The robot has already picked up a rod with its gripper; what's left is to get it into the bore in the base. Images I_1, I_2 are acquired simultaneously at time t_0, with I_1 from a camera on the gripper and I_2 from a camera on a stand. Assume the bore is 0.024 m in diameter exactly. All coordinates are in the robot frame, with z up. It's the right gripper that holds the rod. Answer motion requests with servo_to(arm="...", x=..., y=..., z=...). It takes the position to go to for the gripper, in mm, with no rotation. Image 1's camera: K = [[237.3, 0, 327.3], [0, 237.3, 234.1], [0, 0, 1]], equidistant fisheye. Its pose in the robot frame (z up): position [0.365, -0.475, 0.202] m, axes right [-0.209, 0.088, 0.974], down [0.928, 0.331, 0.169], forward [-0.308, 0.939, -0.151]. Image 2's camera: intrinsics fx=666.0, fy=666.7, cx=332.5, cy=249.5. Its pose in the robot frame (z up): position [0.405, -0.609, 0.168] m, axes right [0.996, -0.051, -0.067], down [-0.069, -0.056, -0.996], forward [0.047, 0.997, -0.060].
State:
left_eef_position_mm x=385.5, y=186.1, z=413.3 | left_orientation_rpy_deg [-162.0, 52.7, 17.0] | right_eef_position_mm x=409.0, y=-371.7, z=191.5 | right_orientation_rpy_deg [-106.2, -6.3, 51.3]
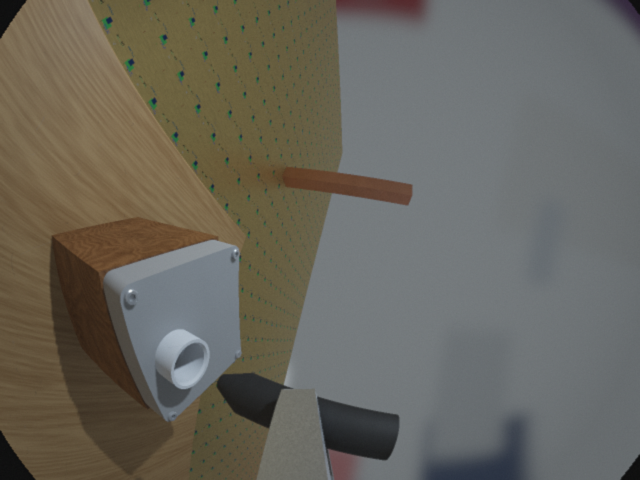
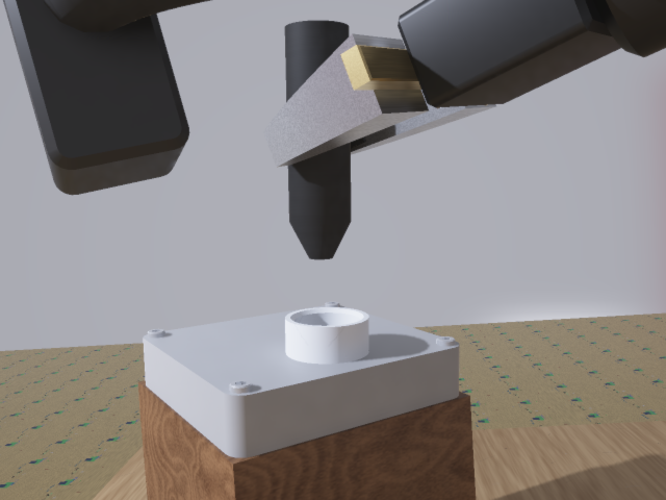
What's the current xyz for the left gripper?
x=385.5, y=186.1, z=413.3
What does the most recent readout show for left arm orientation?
[-162.0, 52.7, 17.0]
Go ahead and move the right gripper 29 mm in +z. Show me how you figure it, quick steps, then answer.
Now at x=409.0, y=-371.7, z=191.5
Move by x=0.0, y=0.0, z=29.0
x: 409.0 + 0.0 = 409.0
y: -371.7 + 0.0 = -371.7
z: 191.5 + 29.0 = 220.5
=> servo_to(arm="right", x=409.0, y=-371.7, z=220.5)
